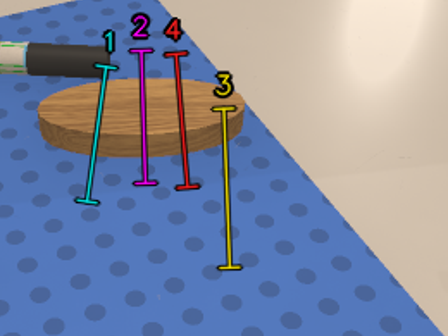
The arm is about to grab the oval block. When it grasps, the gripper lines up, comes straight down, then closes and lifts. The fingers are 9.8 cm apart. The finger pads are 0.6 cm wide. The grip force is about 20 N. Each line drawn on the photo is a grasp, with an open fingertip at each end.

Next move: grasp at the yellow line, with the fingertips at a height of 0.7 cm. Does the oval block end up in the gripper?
No.
